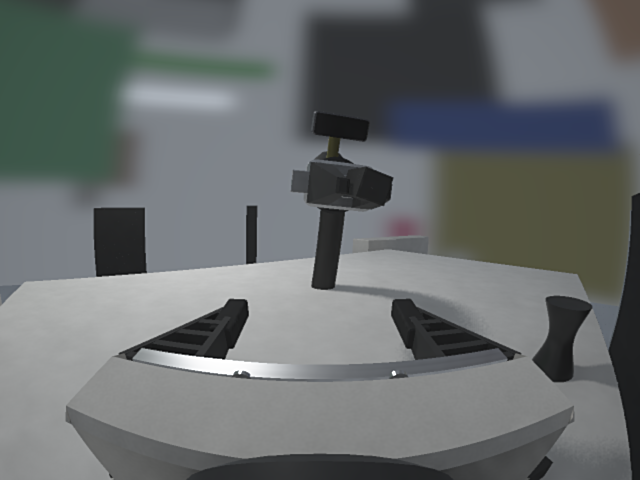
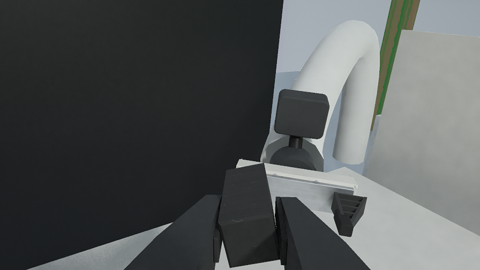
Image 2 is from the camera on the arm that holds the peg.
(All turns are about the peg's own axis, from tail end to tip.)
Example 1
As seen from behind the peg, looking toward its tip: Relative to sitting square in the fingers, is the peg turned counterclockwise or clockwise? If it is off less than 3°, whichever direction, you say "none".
Counterclockwise

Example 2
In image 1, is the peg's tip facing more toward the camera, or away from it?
Toward
